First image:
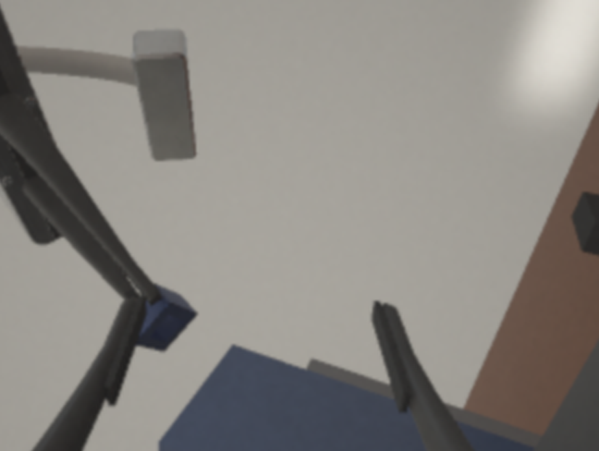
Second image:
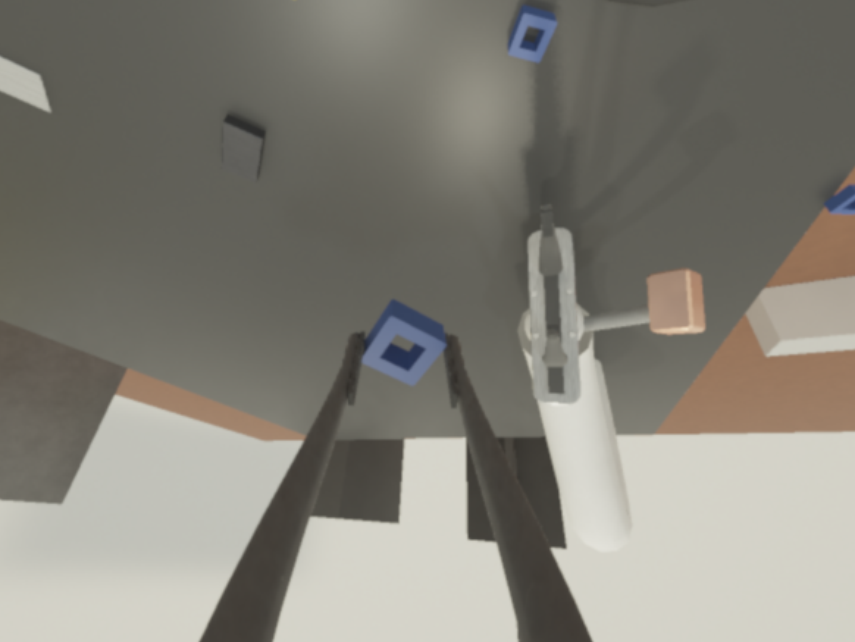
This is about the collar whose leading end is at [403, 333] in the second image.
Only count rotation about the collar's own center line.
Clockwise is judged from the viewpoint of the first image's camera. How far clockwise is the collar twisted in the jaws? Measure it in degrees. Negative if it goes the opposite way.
-30
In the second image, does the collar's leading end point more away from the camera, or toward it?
Away
